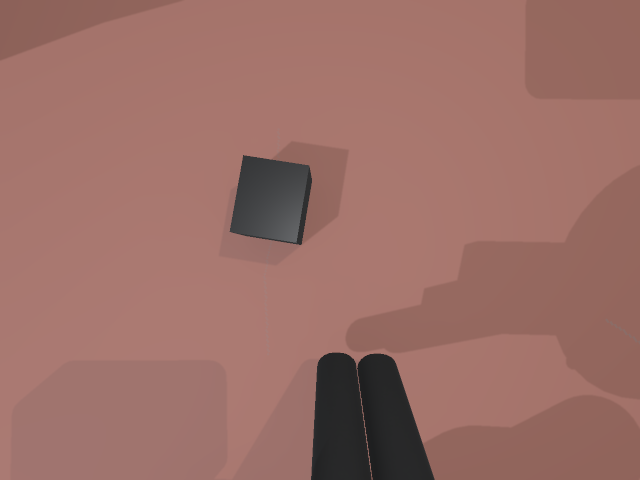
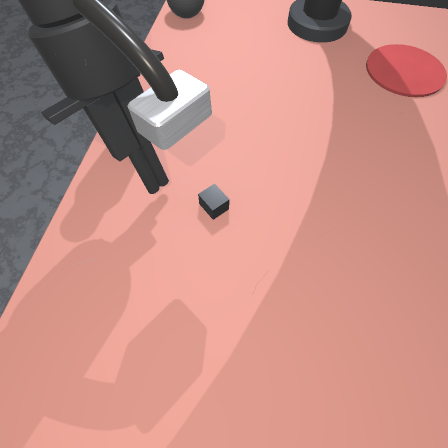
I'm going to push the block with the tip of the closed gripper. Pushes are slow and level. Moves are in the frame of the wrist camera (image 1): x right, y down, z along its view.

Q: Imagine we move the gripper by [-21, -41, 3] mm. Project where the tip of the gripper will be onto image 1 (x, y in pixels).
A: [288, 232]

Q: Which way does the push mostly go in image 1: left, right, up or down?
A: up

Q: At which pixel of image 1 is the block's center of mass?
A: [274, 203]

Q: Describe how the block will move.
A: It slides along with almost no turn.
